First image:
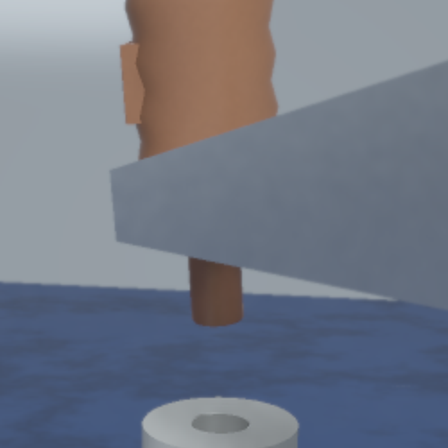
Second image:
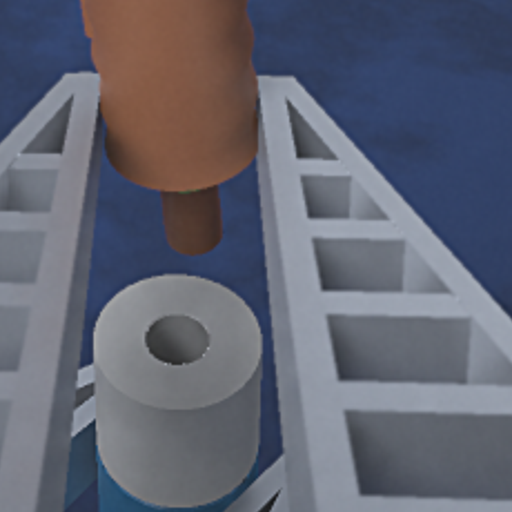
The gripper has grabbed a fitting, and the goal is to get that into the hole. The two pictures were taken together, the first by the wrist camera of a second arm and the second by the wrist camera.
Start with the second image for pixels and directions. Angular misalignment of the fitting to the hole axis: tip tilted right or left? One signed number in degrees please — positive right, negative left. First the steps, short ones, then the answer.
Tip at (194, 235)
20 mm back along its center line: (176, 81)
If it were straight, that would be at (195, 80)
The difference has a component of 18.3 px left
At about 9.78 px/mm, that's 18.3 / 9.78 = 1.9 mm
Its back end leans asin(1.9 / 20) = 5° that way, so its tip points right
Final answer: 5

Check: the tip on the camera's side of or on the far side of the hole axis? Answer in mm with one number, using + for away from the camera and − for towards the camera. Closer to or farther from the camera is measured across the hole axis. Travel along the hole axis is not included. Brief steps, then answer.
The second image: tip at (194, 235), hole at (177, 338)
The first image: tip at (217, 318), hole at (220, 422)
Let g be the gap along the axis, d the offset away from the second image's camera, and s the offset to the right in the second image
s ≈ 1.9 mm
In the second image it looks 10.1 mm out along the axis: 0.69 g + 0.72 d - 0.01 s = 10.1
In the first image it looks 12.3 mm out along the axis: 0.94 g + 0.25 d + 0.24 s = 12.3
Solving: g = 11.9 mm, d = 2.7 mm
Final answer: 2.7
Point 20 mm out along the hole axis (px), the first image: (221, 257)
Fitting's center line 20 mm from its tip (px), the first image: (207, 153)
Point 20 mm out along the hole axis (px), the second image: (176, 191)
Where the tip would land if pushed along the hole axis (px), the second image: (194, 319)
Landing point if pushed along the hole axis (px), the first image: (217, 413)

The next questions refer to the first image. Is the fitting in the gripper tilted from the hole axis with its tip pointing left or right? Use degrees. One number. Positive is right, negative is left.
4

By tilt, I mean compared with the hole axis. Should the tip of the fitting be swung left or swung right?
It should be swung left.
